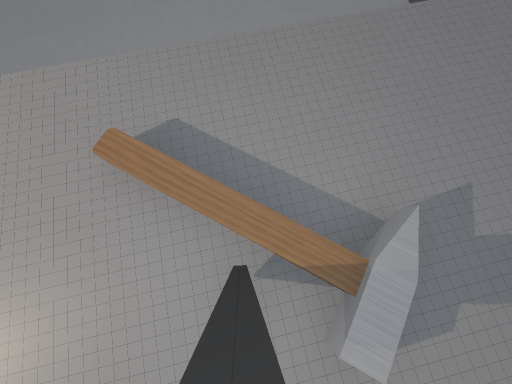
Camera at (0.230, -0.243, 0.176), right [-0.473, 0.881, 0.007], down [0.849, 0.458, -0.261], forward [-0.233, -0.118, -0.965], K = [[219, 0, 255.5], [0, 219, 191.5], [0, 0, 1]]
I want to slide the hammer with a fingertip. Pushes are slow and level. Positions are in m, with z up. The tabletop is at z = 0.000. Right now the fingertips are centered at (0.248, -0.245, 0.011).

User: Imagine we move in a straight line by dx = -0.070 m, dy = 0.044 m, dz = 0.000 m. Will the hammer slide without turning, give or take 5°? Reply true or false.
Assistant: false
